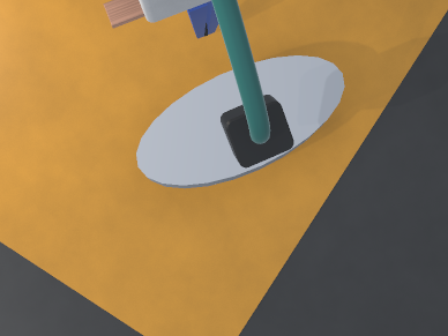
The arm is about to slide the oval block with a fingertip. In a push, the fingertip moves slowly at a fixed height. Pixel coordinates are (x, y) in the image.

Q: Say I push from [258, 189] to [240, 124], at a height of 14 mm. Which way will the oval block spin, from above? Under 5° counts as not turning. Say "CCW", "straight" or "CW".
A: straight

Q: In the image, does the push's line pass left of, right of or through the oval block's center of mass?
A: Through it

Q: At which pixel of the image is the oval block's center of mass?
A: [239, 123]

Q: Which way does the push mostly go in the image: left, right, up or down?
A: up
